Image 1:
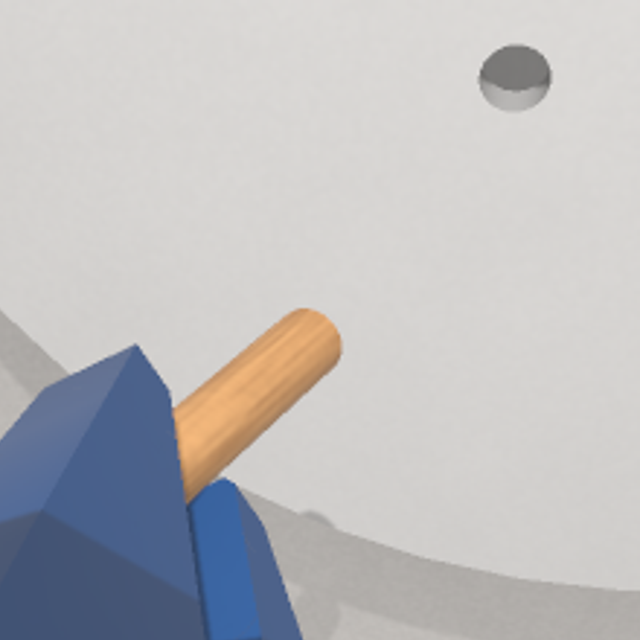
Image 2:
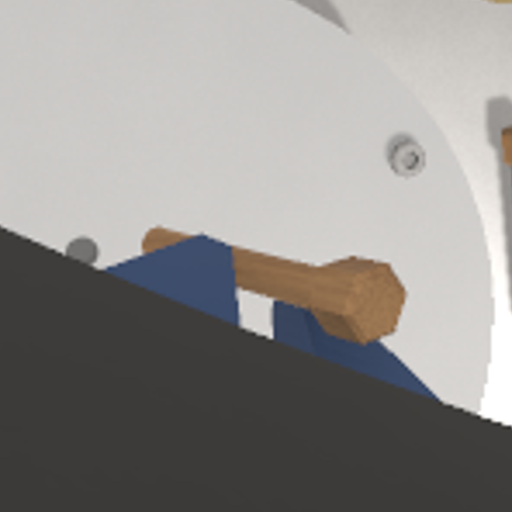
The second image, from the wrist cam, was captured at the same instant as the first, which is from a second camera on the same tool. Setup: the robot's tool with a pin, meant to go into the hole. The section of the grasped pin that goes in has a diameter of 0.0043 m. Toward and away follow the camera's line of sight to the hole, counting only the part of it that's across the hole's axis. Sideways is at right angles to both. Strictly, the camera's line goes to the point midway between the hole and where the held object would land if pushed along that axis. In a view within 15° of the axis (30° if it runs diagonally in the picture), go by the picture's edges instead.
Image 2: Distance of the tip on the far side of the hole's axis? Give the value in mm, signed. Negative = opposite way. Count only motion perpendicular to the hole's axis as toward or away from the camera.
-6.1
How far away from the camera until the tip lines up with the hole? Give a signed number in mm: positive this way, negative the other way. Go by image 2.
6.1
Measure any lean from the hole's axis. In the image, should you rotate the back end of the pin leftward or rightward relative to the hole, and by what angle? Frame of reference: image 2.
Leftward, 18.1°
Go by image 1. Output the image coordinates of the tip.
(308, 342)
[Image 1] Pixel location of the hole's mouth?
(515, 78)
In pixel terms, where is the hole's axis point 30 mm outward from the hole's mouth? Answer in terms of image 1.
(492, 287)
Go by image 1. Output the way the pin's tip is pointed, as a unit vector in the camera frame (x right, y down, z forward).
[0.51, -0.44, 0.73]
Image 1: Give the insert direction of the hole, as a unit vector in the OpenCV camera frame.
[0.23, -0.59, 0.77]
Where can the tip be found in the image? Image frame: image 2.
(157, 244)
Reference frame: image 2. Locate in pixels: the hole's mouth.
(82, 253)
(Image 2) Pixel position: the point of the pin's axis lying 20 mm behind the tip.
(251, 270)
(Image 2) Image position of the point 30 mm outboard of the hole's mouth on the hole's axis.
(115, 321)
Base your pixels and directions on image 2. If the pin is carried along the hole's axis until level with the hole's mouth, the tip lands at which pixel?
(115, 187)
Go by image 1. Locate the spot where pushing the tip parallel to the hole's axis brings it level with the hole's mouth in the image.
(365, 127)
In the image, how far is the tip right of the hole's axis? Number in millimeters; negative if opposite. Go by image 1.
-9.8
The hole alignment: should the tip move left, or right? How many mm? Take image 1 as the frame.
9.8 mm right
